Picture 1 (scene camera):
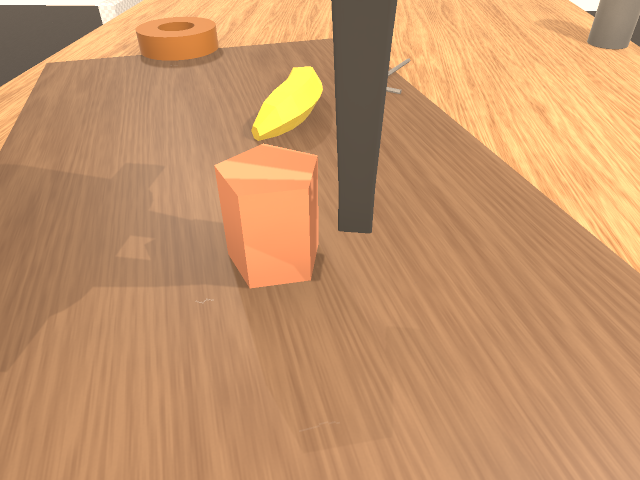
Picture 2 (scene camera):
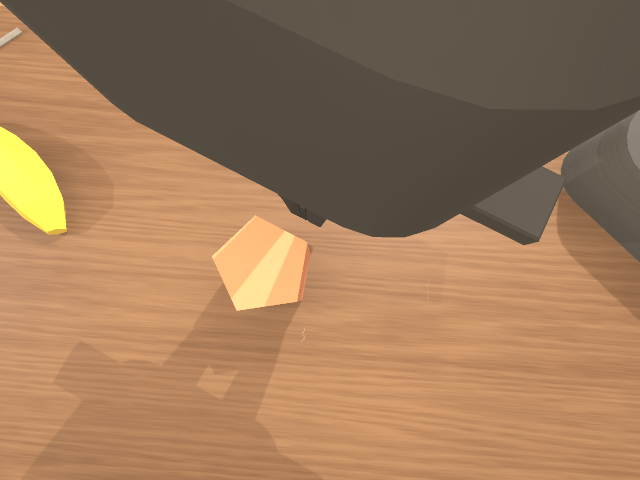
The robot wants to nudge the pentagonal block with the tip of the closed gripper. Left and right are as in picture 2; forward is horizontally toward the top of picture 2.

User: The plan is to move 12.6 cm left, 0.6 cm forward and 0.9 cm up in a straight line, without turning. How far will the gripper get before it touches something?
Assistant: About 2.5 cm
